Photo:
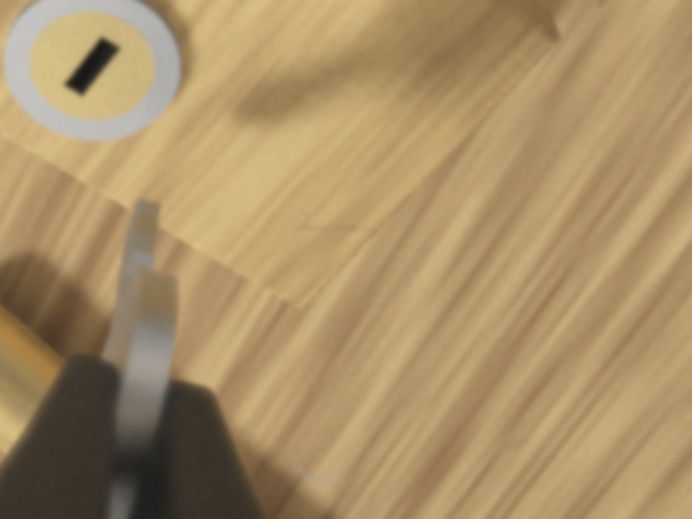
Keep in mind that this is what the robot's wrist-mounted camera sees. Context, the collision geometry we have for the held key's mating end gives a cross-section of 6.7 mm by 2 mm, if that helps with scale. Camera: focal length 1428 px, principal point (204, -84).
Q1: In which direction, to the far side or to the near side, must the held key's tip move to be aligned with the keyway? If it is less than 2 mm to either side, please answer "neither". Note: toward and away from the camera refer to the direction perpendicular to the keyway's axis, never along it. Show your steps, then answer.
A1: Tip at (143, 212), keyway at (91, 66)
Gap along the axis ≈ 10.4 mm
Pushed straight in, it lands at (150, 151)
Its miss has a component of 75.7 px to the far side
Scale that way ≈ 8.28 px/mm
Offset = 75.7 / 8.28 = 9.1 mm
So: Near side
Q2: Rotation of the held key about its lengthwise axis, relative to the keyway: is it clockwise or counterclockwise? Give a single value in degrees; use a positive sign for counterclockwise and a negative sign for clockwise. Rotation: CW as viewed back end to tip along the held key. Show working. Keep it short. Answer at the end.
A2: Across its tip, its midline runs from (133, 209) to (153, 215)
Matched to the keyway, that would run from (135, 206) to (152, 217)
So it's rolled about 18° counterclockwise
So: 18
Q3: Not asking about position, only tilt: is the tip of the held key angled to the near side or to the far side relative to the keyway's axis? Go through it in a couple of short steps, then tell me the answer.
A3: Tip at (143, 212)
30 mm back along its center line: (119, 408)
If it were straight, that would be at (118, 446)
The difference has a component of 35.8 px to the near side
At about 9.71 px/mm, that's 35.8 / 9.71 = 3.7 mm
Its back end leans asin(3.7 / 30) = 7° that way, so its tip points to the far side
So: Far side
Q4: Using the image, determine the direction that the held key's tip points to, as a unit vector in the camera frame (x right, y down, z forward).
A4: [0.02, -0.31, 0.95]
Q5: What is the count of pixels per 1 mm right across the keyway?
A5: 9.9
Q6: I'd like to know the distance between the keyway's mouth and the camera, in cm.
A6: 14.5 cm
